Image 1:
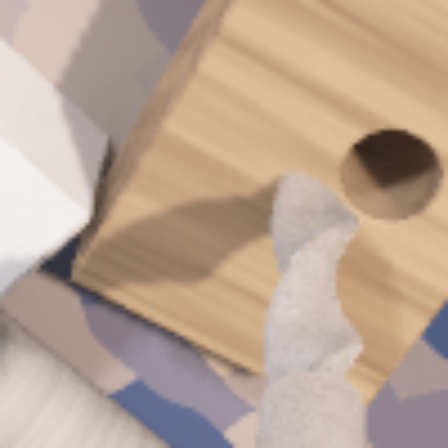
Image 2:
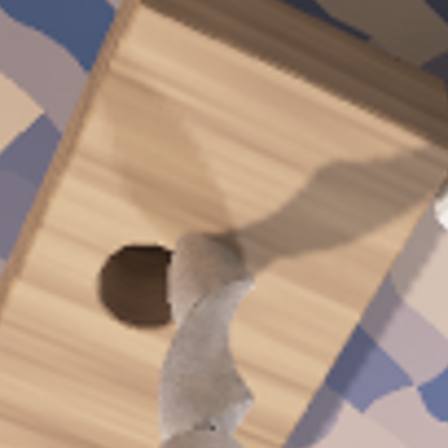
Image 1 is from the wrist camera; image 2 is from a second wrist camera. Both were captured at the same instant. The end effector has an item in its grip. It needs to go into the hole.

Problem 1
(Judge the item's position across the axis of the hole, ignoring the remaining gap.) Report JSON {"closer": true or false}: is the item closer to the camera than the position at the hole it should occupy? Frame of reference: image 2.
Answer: {"closer": true}
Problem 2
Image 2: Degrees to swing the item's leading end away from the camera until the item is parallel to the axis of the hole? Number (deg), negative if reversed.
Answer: 0
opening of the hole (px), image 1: [390, 178]
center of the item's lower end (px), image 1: [316, 201]
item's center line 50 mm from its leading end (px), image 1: [311, 413]
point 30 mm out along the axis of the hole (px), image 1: [396, 292]
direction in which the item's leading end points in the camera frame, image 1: [-0.01, -0.60, 0.80]
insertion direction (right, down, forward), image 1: [-0.01, -0.60, 0.80]
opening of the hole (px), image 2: [145, 287]
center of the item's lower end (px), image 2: [213, 260]
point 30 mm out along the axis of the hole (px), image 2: [132, 405]
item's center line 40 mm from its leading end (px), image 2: [204, 422]
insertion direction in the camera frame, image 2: [0.01, -0.60, 0.80]
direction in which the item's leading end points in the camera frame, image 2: [0.01, -0.60, 0.80]
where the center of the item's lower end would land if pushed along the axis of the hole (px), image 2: [213, 260]
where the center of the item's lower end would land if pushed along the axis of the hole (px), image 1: [316, 200]
